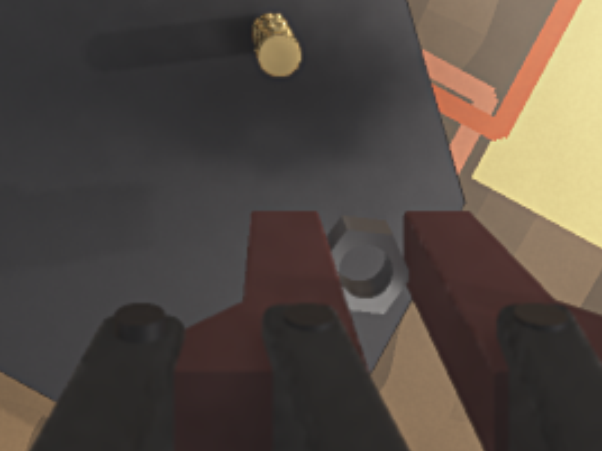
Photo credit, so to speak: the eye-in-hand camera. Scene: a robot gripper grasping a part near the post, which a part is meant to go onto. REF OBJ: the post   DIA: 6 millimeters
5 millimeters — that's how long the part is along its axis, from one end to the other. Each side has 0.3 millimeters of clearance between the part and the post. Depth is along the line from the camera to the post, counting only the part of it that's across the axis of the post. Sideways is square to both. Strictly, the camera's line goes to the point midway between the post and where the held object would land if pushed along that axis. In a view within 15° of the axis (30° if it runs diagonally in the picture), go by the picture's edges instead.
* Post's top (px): (279, 55)
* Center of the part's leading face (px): (359, 254)
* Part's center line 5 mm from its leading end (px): (365, 271)
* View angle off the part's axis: 23°

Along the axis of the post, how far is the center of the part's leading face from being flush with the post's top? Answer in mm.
Hard to tell from nearly end-on: probably 0 to 13 mm. A look from the side would help.
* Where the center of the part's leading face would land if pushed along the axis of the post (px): (348, 227)
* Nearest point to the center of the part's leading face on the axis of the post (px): (285, 70)

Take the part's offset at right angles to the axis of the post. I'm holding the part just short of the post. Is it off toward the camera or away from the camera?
It's off away from the camera.

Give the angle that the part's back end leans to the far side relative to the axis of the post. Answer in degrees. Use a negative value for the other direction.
0

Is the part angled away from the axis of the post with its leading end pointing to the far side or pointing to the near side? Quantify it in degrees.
0°

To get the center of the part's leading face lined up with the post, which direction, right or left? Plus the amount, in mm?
0 mm
